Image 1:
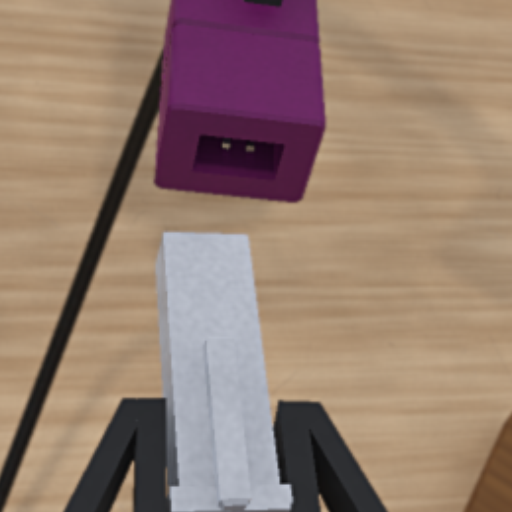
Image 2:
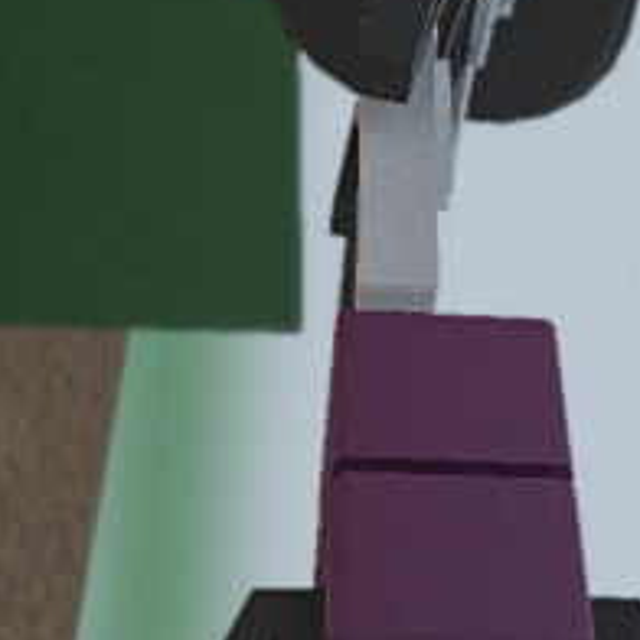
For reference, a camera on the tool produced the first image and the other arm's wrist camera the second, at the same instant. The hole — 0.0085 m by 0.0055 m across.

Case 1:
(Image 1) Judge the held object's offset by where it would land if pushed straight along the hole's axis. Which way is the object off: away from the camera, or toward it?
away
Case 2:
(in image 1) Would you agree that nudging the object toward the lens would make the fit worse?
No
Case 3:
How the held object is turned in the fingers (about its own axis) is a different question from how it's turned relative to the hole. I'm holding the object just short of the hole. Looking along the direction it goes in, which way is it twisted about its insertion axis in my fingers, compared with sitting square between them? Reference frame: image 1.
Clockwise
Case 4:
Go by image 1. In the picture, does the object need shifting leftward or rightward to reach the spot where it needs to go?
It needs shifting rightward.
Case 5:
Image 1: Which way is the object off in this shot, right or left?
It's off to the left.
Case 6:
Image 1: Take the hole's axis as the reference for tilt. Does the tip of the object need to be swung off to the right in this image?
Yes.
